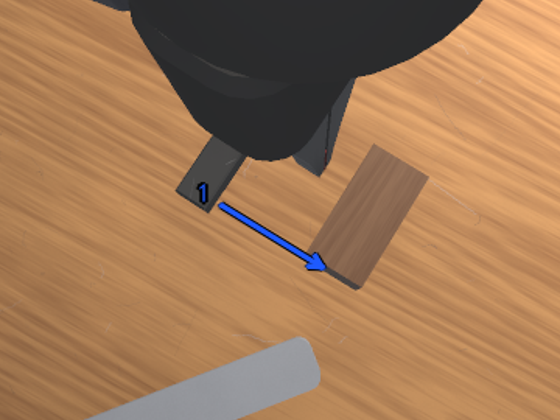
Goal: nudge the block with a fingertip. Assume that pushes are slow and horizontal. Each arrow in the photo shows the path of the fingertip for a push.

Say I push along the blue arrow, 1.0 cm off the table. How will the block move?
It slides, and turns counterclockwise by about 20° (seen from above).
